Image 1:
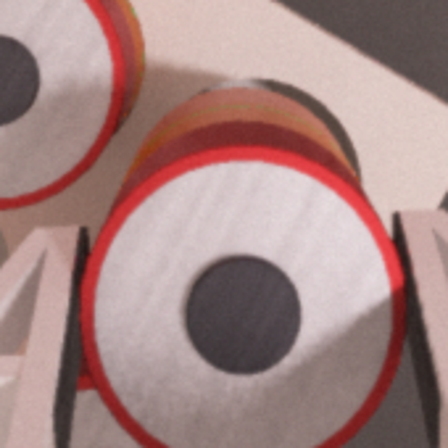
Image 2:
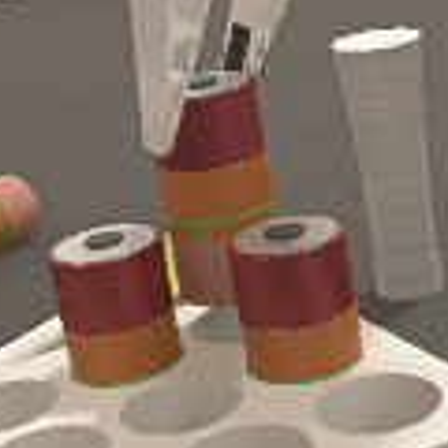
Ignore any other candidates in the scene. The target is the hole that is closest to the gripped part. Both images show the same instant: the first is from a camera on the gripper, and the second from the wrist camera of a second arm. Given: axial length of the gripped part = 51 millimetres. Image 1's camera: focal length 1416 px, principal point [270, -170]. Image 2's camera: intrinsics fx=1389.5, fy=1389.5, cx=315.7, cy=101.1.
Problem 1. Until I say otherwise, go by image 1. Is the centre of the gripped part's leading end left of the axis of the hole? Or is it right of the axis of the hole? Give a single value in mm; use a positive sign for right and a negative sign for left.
-1.7
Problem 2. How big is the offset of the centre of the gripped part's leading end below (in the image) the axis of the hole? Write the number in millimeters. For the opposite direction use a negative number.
-0.1
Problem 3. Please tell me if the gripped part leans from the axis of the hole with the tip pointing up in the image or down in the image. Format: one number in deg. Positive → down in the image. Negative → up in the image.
0
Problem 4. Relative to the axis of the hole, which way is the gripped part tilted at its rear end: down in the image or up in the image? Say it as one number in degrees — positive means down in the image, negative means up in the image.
0
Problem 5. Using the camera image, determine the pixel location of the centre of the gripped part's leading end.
[239, 202]
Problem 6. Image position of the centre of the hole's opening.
[252, 189]
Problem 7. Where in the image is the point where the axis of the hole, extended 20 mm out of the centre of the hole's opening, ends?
[255, 219]
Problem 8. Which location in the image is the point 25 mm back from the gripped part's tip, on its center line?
[241, 247]
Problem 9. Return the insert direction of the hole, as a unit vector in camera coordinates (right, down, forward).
[-0.03, 0.09, 1.00]
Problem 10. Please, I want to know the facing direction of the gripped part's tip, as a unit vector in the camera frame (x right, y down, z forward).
[-0.03, 0.09, 1.00]
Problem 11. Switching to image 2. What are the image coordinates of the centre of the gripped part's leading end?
[233, 286]
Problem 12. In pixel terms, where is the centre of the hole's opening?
[244, 320]
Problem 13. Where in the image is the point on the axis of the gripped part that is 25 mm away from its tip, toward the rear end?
[216, 187]
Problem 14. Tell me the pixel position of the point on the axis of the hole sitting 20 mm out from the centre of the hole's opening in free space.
[230, 242]
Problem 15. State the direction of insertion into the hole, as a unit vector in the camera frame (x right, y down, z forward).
[0.15, 0.96, 0.24]
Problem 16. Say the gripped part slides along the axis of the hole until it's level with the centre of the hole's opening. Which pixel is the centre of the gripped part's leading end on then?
[240, 322]
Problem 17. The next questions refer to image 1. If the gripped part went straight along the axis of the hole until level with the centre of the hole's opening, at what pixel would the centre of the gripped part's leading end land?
[238, 188]
